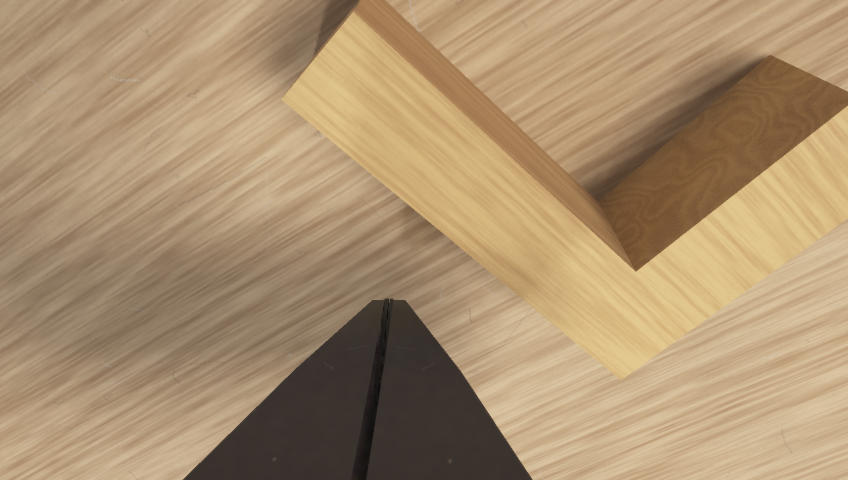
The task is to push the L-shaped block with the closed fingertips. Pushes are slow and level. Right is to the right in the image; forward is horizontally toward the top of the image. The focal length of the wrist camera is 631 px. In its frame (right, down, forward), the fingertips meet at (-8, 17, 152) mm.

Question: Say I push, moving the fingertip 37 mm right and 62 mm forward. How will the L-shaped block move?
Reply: It slides, and turns clockwise by about 45° (seen from above).

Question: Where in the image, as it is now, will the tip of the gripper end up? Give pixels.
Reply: (570, 49)

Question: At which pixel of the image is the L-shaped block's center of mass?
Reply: (579, 188)

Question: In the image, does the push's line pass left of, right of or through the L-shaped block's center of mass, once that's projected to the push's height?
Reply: Left of it
